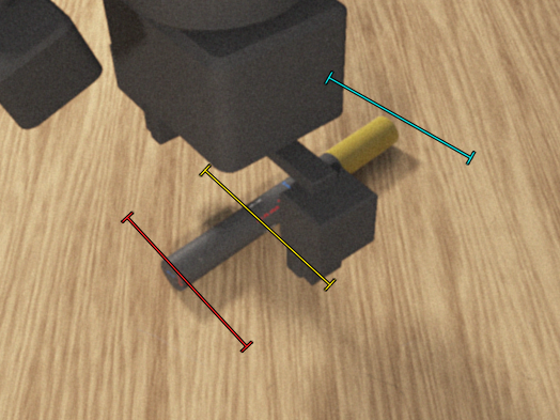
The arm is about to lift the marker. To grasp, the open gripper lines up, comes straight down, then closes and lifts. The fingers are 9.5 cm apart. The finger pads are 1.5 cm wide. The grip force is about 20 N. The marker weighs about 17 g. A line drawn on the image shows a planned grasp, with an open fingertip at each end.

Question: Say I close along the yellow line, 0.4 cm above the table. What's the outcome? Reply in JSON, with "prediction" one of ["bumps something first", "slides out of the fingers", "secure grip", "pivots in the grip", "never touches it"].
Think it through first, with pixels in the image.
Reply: Open fingertips: (205, 170) and (330, 284)
Way in: clear.
The fingers overlap it by 1.2 cm from their tips.
Width at the pads: 1.6 cm
Once gripped, the pads press on it head-on.
Weight: about 17 g
Center of mass: (289, 196), 1.8 cm horizontally from the middle of where it's gripped
The pads can hold that.
Answer: {"prediction": "secure grip"}
